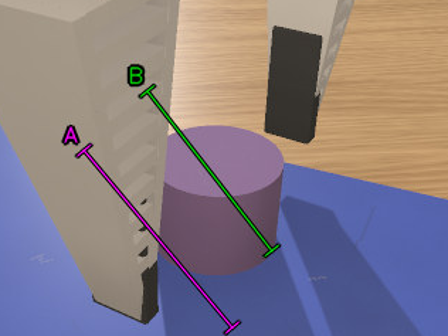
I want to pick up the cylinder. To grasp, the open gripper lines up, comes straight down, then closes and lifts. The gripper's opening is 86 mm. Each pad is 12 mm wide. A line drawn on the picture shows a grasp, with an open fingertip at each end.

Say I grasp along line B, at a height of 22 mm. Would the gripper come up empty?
No
